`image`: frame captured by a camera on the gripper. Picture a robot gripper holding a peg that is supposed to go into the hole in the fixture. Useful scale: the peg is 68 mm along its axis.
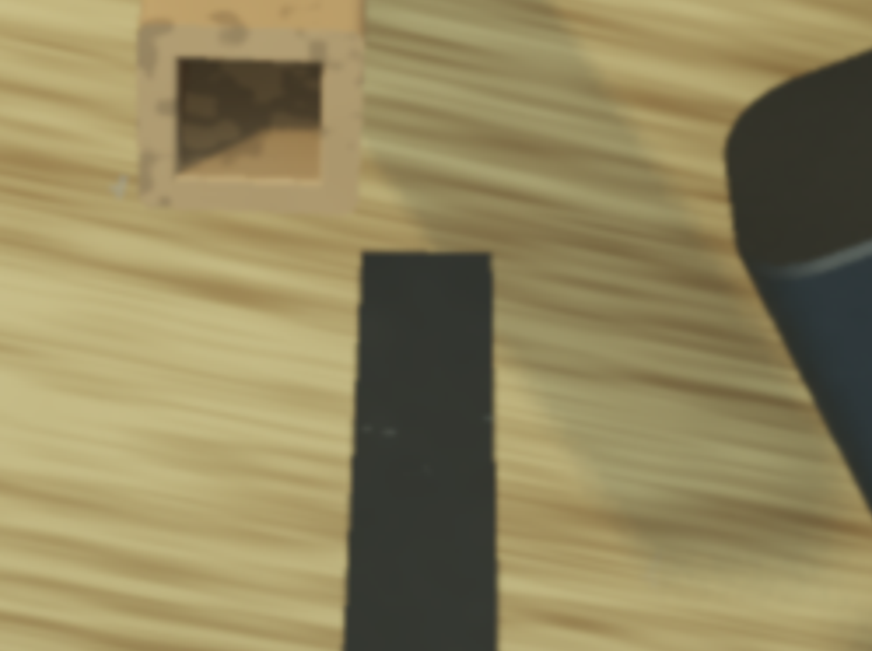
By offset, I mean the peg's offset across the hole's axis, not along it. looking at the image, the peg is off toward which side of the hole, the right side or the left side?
the right side
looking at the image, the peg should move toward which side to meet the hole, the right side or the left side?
the left side
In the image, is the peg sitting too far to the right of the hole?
Yes
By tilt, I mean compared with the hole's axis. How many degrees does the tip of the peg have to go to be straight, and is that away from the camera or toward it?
5°, toward the camera
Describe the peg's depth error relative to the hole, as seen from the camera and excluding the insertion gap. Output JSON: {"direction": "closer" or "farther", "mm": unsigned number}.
{"direction": "farther", "mm": 10.7}
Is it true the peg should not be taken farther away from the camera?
Yes
